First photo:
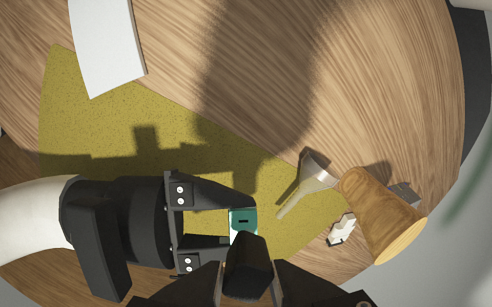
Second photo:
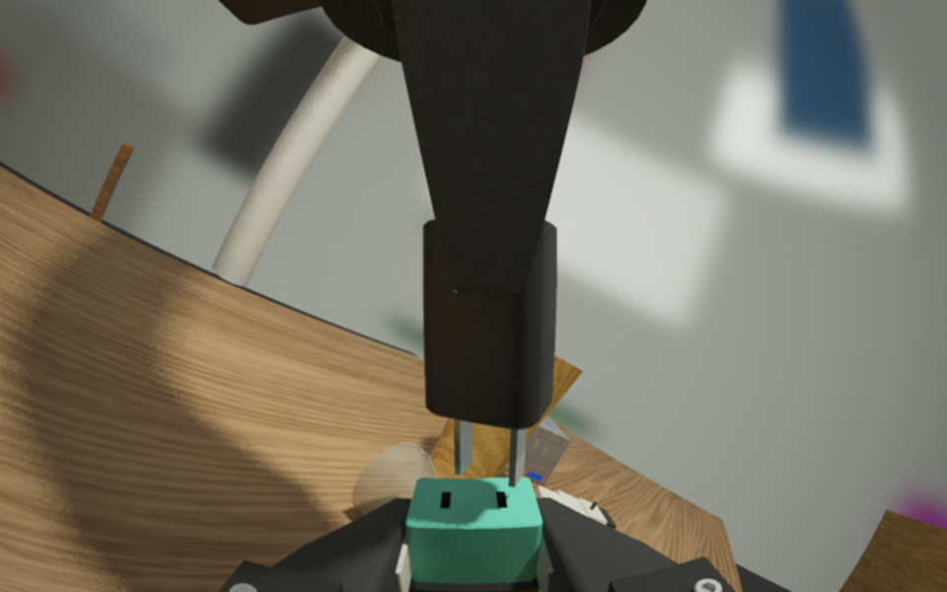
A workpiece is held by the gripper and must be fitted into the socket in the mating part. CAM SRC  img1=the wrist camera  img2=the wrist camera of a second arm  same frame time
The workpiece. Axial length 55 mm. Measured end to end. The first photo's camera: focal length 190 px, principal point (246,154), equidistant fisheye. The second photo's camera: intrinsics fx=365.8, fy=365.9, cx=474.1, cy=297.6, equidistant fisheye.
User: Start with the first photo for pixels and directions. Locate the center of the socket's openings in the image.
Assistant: (243,229)
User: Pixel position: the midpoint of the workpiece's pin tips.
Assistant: (245,236)
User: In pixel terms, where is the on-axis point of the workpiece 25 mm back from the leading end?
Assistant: (246,254)
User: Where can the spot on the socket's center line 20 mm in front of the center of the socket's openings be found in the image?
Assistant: (244,241)
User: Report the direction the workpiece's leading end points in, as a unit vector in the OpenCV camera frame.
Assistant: [-0.02, -0.02, 1.00]
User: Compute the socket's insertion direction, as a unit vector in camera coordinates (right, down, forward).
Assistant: [-0.06, -0.02, 1.00]
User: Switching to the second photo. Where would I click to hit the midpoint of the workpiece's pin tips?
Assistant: (489,475)
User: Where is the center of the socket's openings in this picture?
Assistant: (473,500)
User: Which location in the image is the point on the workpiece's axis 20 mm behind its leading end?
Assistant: (490,394)
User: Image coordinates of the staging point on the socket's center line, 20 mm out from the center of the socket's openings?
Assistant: (473,422)
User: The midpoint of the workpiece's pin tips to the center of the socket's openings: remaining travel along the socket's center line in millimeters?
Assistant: 6.1 mm
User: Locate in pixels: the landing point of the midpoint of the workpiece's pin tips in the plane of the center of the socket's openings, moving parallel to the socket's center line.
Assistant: (488,497)
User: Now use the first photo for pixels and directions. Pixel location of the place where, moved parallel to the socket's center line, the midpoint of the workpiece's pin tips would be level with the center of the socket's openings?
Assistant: (245,233)
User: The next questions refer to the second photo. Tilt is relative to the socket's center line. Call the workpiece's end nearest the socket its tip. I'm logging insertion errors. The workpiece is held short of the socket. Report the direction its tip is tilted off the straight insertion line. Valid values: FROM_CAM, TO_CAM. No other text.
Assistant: FROM_CAM
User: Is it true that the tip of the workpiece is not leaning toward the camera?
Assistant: Yes
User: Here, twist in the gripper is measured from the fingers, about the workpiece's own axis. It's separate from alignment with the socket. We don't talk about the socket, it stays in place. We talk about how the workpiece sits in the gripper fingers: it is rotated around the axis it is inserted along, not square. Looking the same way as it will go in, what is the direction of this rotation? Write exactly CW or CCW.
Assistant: CW
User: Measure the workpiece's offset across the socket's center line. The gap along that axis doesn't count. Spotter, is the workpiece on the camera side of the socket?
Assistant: No
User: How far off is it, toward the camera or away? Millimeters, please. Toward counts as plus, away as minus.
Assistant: -1.3 mm
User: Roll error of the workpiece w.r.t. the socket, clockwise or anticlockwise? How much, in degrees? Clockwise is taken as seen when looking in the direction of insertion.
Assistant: 25 degrees clockwise
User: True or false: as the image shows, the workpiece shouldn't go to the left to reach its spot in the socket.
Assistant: False
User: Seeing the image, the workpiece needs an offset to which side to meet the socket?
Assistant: The left
